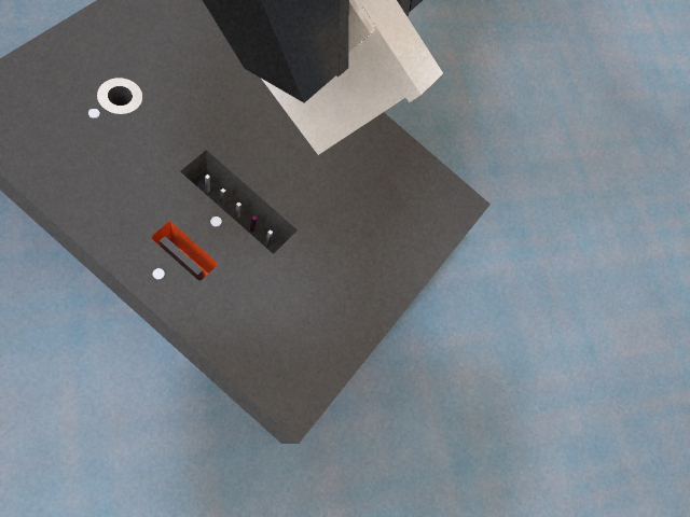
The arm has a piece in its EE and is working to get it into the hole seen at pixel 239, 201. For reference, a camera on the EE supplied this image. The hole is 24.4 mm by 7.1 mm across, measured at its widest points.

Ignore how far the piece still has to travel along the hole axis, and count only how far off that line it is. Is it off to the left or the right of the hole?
right
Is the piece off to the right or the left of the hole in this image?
The right
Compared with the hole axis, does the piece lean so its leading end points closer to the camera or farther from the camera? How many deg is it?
2 degrees closer
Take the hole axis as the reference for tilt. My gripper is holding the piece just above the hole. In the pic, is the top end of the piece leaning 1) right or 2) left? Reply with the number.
1
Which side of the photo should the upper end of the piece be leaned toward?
The left.
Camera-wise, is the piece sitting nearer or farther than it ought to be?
farther
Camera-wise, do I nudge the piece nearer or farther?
nearer
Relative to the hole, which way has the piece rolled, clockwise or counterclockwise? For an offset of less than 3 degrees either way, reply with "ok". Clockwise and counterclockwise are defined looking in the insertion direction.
ok
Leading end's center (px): (279, 78)
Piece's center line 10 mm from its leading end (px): (320, 41)
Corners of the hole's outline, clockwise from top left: (179, 171), (206, 149), (297, 230), (273, 254)
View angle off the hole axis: 25 degrees
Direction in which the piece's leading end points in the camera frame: [-0.64, 0.26, 0.72]
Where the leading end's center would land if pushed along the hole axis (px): (260, 177)
